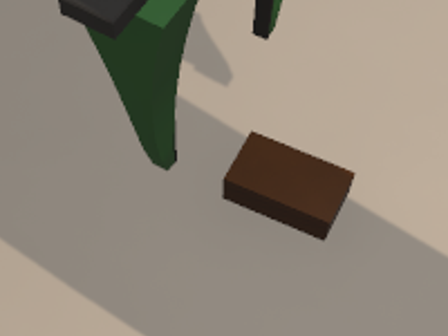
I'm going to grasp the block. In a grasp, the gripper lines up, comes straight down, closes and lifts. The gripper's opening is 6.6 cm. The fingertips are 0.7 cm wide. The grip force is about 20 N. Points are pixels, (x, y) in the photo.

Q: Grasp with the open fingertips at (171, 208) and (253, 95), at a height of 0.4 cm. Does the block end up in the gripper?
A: No.
